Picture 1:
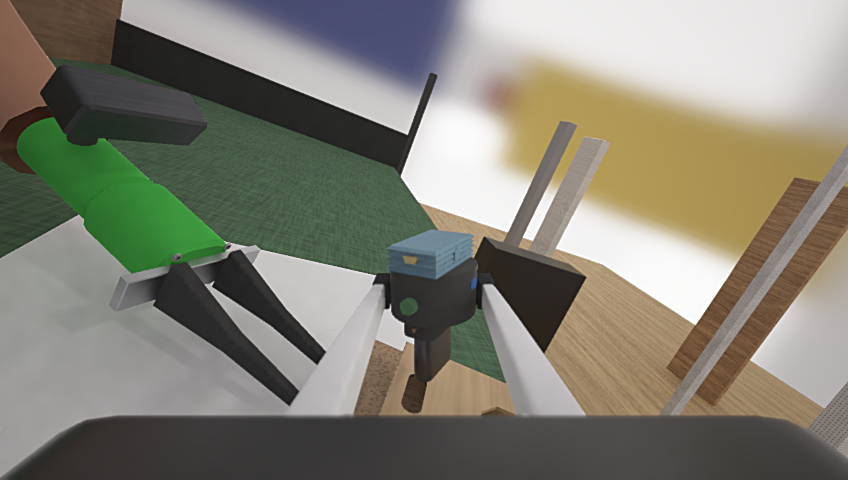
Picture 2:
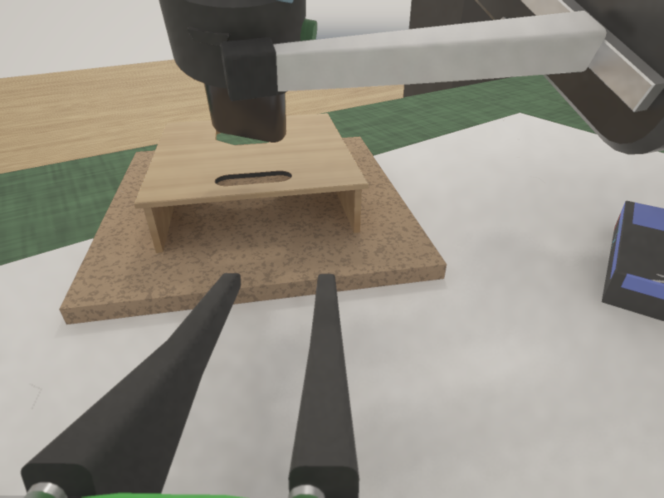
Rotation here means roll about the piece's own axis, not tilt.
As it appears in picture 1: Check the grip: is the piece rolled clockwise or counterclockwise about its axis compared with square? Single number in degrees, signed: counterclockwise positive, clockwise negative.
-28

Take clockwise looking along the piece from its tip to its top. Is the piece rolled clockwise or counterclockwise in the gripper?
counterclockwise

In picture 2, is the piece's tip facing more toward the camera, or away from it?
away

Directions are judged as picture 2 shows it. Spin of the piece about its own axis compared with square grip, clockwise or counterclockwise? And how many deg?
28 degrees clockwise

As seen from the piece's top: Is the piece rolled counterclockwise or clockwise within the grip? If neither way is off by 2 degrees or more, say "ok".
clockwise
